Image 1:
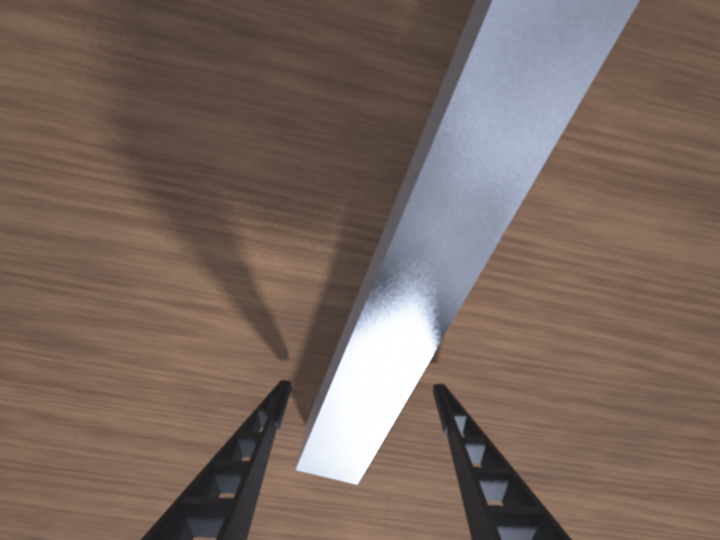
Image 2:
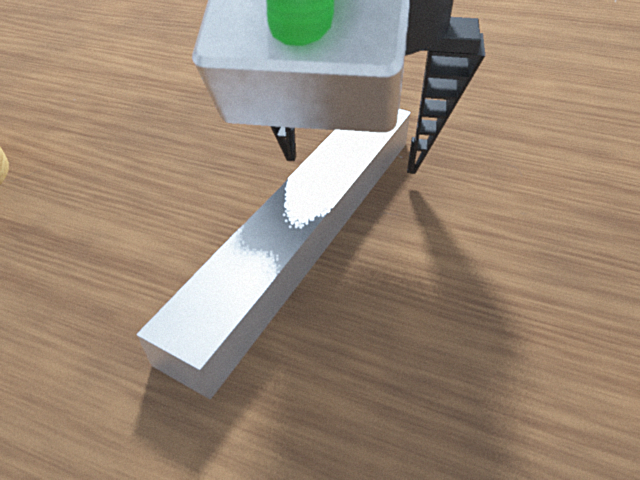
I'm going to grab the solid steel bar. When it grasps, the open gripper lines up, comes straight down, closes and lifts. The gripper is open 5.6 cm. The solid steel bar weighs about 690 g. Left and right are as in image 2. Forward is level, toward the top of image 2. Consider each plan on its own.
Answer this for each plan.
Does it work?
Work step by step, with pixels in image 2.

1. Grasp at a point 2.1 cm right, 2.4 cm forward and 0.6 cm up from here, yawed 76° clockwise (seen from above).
Open fingertips: (381, 99) and (399, 158)
Their height above the table: 1.3 cm
Way in: clear.
The fingers overlap it by 0.6 cm from their tips.
They meet a corner or a slope.
That's too steep for friction to hold.
Answer: No

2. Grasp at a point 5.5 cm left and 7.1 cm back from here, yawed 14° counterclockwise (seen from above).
Open fingertips: (149, 276) and (290, 268)
Their height above the table: 0.7 cm
Way in: a finger hits the solid steel bar at (289, 244).
Answer: No

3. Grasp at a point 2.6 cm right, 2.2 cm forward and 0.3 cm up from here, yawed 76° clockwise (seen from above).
Open fingertips: (390, 107) and (408, 167)
Their height above the table: 0.9 cm
Way in: clear.
The fingers overlap it by 1.0 cm from their tips.
They meet a corner or a slope.
That's too steep for friction to hold.
Answer: No

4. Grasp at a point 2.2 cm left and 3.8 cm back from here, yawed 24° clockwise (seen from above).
Open fingertips: (256, 194) and (358, 242)
Their height above the table: 0.7 cm
Way in: clear.
The fingers overlap it by 1.3 cm from their tips.
Width at the pads: 2.6 cm
Once gripped, the pads press on it about 5° from head-on.
Weight: about 690 g
Center of mass: (305, 215), 0.1 cm horizontally from the middle of where it's gripped
The pads can hold that.
Answer: Yes

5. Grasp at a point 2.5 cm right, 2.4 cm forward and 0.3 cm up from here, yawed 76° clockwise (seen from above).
Open fingertips: (387, 105) and (405, 164)
Their height above the table: 1.0 cm
Way in: clear.
The fingers overlap it by 1.0 cm from their tips.
They meet a corner or a slope.
That's too steep for friction to hold.
Answer: No

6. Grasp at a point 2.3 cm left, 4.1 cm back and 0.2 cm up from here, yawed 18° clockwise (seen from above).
Open fingertips: (250, 198) and (360, 239)
Their height above the table: 0.8 cm
Way in: clear.
The fingers overlap it by 1.1 cm from their tips.
Width at the pads: 2.6 cm
Once gripped, the pads press on it head-on.
Weight: about 690 g
Center of mass: (305, 215), 0.1 cm horizontally from the middle of where it's gripped
The pads can hold that.
Answer: Yes
